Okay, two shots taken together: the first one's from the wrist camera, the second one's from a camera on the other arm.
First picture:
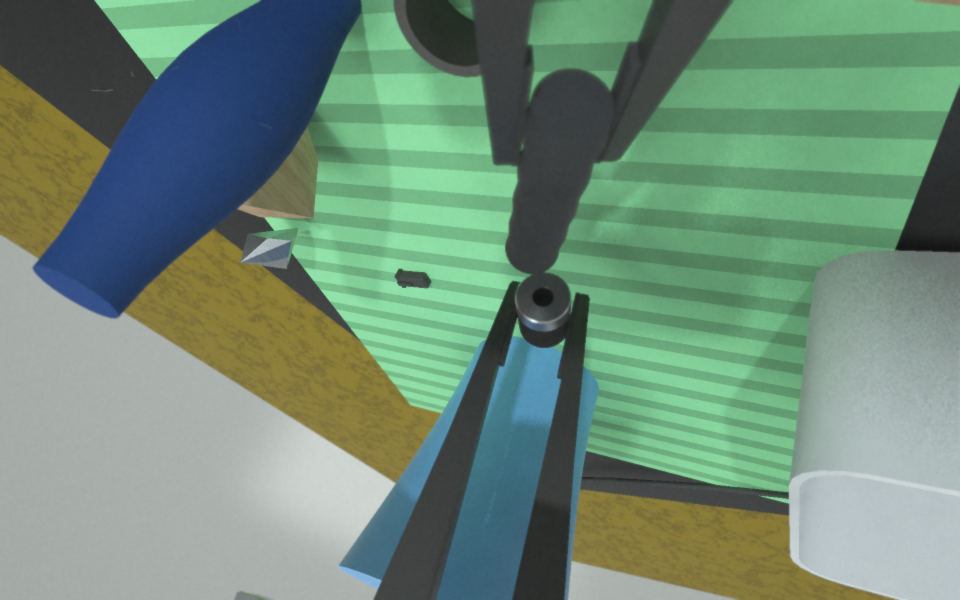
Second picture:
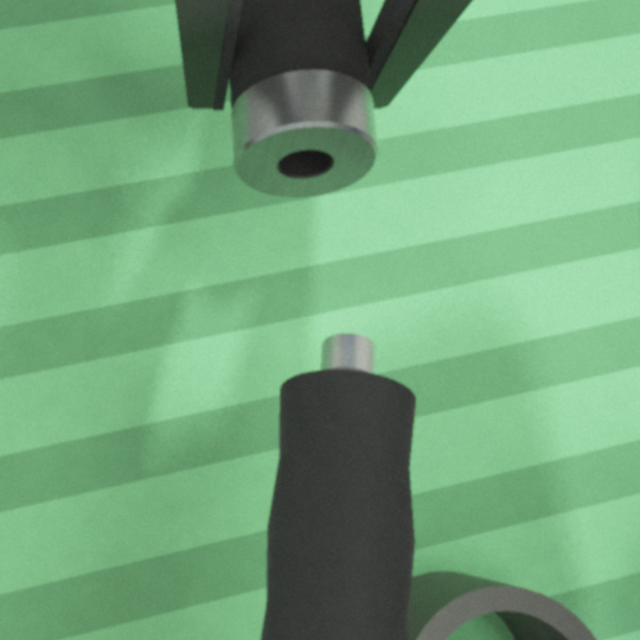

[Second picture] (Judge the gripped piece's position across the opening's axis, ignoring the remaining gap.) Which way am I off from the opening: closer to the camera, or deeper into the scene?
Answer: Deeper into the scene.
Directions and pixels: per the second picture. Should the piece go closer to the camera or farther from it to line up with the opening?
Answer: Closer
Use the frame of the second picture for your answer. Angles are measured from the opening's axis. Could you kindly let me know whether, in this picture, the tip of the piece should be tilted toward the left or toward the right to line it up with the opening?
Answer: The tip should be tilted toward the left.
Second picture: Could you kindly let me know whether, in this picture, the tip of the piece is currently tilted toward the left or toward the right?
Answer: The tip is tilted toward the right.
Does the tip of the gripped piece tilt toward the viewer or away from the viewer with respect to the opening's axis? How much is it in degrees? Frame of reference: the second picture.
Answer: Away, 8°
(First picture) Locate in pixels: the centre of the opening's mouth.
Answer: (543, 296)
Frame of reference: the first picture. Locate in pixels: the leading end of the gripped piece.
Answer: (530, 256)
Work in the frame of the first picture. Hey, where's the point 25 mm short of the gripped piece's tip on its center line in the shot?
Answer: (540, 218)
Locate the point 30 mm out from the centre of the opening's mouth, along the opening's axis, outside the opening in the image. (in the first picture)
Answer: (540, 247)
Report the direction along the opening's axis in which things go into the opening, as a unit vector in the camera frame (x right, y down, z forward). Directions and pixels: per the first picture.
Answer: [0.11, 0.39, 0.91]
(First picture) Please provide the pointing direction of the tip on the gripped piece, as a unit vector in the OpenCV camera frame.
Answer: [-0.01, 0.26, 0.97]
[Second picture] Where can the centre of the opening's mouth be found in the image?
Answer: (305, 164)
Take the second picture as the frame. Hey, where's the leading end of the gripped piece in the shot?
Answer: (349, 344)
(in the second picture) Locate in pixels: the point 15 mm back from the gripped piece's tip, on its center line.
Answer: (342, 485)
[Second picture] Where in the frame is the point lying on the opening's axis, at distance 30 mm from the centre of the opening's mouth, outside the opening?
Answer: (327, 430)
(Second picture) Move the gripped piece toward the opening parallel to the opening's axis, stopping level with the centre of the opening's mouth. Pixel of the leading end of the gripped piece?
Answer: (332, 172)
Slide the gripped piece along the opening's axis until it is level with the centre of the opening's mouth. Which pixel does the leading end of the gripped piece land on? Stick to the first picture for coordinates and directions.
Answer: (532, 288)
